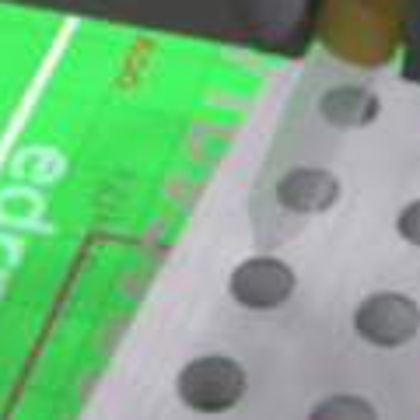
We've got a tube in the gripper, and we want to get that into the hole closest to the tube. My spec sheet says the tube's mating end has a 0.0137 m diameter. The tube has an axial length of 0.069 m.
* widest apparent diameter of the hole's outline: 67 px
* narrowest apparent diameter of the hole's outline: 52 px
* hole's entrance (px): (262, 282)
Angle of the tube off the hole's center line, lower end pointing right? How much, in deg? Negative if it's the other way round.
-19
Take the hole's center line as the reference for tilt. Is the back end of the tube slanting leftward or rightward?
It slants rightward.
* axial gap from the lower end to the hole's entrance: 7.6 mm
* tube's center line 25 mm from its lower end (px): (299, 163)
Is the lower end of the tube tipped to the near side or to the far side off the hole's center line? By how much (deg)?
near side, 4°
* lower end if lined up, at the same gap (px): (261, 260)
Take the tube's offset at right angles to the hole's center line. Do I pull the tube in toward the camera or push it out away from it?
Pull it in toward the camera, 3.4 mm.
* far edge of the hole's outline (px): (261, 256)
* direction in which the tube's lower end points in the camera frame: [-0.30, 0.62, 0.72]
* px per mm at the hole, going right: 4.7
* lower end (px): (262, 247)
